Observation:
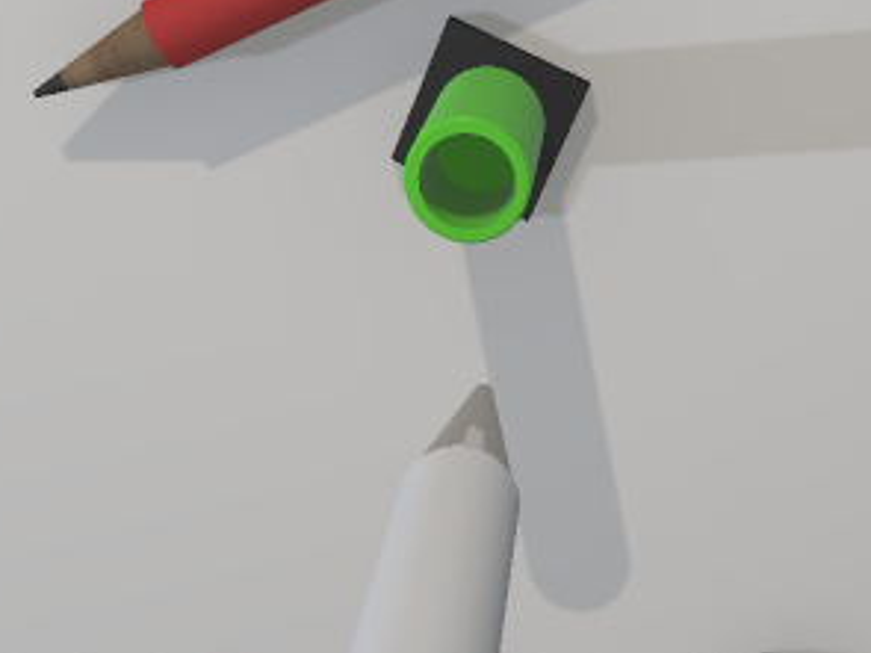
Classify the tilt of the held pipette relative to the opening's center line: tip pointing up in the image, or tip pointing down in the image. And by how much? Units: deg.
0°
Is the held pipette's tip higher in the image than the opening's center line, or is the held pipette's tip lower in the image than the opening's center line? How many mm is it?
5.2 mm higher
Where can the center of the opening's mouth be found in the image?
(467, 182)
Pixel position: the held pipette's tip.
(483, 392)
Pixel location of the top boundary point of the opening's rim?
(465, 133)
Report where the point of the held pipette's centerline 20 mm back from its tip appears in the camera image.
(459, 503)
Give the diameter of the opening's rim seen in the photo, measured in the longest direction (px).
99
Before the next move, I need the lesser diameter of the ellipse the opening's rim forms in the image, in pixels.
94
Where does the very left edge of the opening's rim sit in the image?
(418, 181)
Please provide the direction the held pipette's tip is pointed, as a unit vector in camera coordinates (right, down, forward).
[0.00, -0.44, 0.90]
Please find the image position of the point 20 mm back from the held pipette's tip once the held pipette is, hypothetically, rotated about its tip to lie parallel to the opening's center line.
(457, 503)
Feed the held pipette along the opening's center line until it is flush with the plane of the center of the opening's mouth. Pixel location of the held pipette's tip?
(540, 141)
